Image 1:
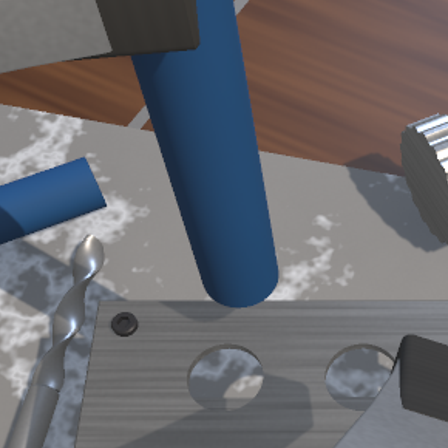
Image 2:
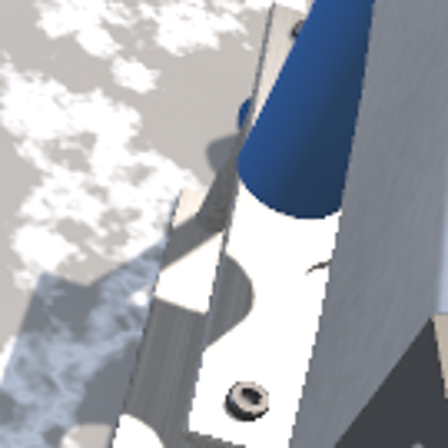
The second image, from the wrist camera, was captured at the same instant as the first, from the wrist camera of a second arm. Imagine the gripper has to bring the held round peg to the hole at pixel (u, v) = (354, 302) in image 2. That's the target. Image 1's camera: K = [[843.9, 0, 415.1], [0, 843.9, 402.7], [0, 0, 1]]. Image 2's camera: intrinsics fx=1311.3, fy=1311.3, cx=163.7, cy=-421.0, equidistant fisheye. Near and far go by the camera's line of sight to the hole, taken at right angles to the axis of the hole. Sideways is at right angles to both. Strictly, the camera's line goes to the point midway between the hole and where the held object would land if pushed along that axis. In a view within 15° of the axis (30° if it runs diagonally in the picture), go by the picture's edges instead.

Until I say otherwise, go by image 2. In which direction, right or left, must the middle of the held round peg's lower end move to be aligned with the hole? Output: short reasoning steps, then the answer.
Lower end at [292, 176], hole at [354, 302]
Gap along the axis ≈ 12.1 mm
Pushed straight in, it lands at [252, 246]
Its miss has a component of 115.7 px left
Scale that way ≈ 9.01 px/mm
Offset = 115.7 / 9.01 = 12.8 mm
Answer: Right
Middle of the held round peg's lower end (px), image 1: [240, 275]
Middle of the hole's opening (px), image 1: [225, 377]
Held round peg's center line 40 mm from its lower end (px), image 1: [195, 86]
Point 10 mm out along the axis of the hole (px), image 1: [214, 348]
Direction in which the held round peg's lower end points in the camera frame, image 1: [-0.05, 0.43, 0.90]
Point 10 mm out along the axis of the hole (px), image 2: [391, 247]
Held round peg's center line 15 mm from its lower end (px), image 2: [347, 75]
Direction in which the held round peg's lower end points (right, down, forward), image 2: [-0.30, 0.90, 0.32]
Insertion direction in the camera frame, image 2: [-0.30, 0.89, 0.34]
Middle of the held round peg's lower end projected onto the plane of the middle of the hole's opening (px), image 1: [251, 314]
